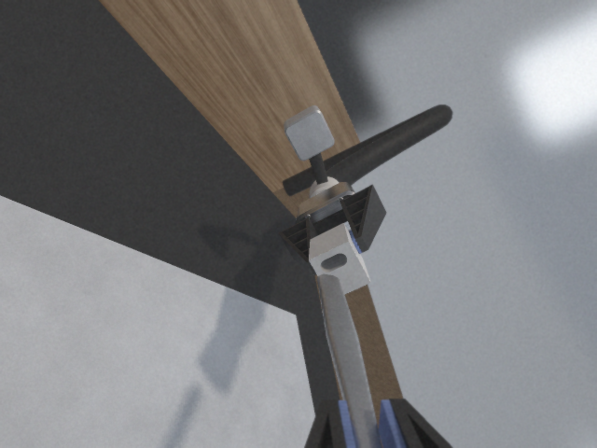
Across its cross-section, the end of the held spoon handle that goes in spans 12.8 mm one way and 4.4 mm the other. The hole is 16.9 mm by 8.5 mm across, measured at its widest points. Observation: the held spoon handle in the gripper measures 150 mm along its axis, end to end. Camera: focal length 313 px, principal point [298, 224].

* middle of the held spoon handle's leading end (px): [327, 276]
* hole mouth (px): [333, 262]
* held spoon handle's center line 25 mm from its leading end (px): [333, 299]
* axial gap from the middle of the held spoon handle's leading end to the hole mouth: 13.6 mm
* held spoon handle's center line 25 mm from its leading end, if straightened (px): [329, 299]
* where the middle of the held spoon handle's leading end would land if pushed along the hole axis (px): [327, 266]
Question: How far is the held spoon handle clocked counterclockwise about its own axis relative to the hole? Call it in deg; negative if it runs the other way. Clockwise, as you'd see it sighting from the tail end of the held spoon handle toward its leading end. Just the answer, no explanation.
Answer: -39
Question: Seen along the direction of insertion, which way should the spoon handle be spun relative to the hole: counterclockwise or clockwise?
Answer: It should be spun counterclockwise.
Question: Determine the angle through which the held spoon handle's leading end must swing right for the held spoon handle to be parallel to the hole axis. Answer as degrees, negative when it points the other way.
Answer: 4
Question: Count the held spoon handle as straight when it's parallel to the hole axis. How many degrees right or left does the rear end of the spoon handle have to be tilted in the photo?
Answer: 4° left.
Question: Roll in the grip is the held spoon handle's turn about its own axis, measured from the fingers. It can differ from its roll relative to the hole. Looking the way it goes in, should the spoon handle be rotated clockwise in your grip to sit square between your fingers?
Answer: No
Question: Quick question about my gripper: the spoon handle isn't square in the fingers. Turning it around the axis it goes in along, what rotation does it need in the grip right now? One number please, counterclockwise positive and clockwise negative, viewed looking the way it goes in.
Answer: 10°
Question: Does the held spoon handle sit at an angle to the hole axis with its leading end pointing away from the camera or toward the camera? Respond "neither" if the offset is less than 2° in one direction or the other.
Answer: neither
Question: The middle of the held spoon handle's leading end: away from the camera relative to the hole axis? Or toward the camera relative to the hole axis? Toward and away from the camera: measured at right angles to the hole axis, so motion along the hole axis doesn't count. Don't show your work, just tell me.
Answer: away
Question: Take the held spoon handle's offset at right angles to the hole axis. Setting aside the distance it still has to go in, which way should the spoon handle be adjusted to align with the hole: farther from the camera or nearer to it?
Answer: Nearer
